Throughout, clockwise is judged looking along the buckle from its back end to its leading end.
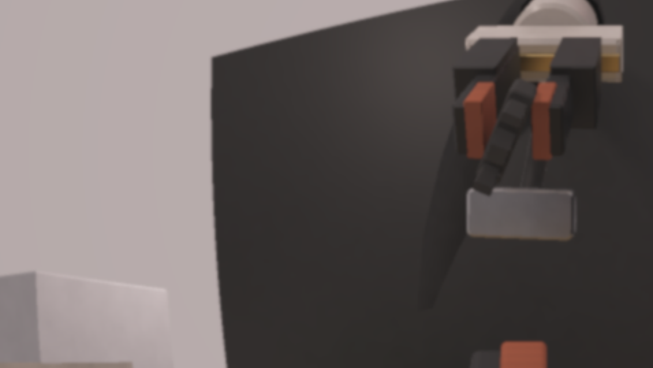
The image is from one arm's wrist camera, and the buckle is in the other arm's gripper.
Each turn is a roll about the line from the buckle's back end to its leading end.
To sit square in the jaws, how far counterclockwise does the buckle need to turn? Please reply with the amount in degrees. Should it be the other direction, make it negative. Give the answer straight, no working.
-24
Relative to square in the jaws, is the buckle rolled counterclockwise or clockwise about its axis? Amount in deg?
counterclockwise, 24°
